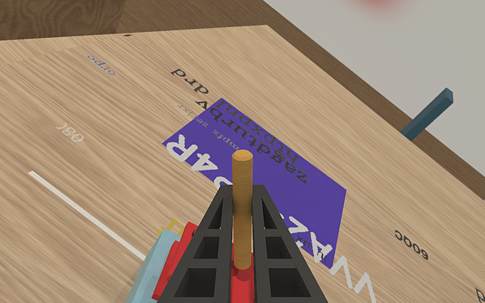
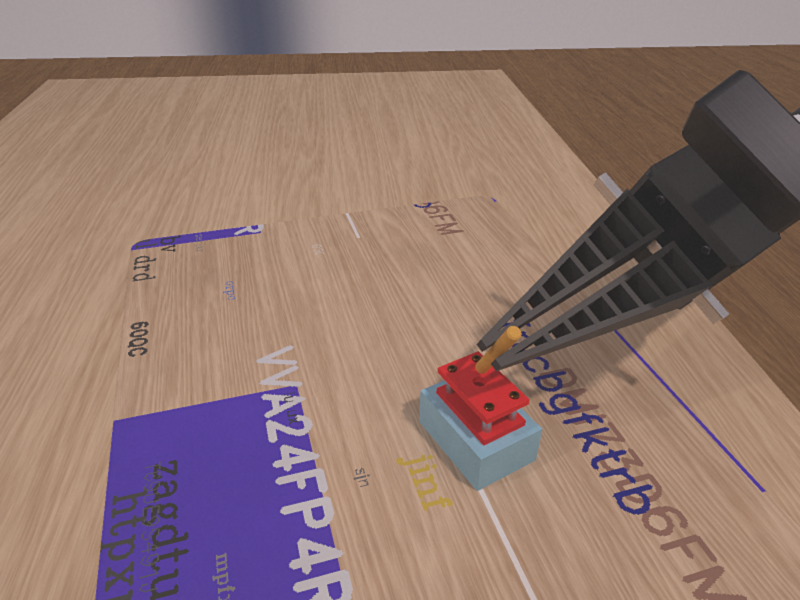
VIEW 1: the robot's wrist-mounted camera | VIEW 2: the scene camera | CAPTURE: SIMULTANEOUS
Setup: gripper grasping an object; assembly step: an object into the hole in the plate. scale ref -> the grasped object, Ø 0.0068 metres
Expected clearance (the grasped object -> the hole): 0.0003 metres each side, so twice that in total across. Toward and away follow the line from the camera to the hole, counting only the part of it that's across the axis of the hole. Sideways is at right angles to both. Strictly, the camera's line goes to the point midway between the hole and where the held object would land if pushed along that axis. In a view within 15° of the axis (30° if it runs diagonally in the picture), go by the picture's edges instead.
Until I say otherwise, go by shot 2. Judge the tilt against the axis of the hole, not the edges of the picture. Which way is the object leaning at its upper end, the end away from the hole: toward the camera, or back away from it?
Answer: Toward the camera
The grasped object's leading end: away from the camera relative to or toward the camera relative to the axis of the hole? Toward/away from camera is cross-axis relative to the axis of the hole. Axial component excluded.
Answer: Away
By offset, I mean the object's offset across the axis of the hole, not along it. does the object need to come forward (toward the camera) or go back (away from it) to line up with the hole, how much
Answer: forward, 2.4 mm
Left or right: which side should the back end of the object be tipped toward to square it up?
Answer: Left
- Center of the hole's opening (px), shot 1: (231, 267)
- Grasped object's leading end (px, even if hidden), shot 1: (242, 264)
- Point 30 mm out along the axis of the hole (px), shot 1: (269, 227)
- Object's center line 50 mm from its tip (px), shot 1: (242, 153)
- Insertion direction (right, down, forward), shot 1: [-0.49, 0.68, 0.56]
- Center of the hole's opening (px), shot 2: (479, 381)
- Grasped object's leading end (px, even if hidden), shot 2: (481, 368)
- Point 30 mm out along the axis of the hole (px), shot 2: (484, 336)
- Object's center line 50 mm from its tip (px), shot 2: (514, 332)
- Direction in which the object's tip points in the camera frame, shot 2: [-0.18, 0.42, 0.89]
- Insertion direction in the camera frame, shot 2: [-0.01, 0.82, 0.58]
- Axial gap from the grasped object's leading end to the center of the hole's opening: 7.1 mm
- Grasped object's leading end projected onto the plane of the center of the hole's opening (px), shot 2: (480, 378)
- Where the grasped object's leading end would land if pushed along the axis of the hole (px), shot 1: (233, 273)
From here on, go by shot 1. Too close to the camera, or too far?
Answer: Too close.
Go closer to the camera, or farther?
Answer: Farther.
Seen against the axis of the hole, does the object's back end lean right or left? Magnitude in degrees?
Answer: Left, 29 deg
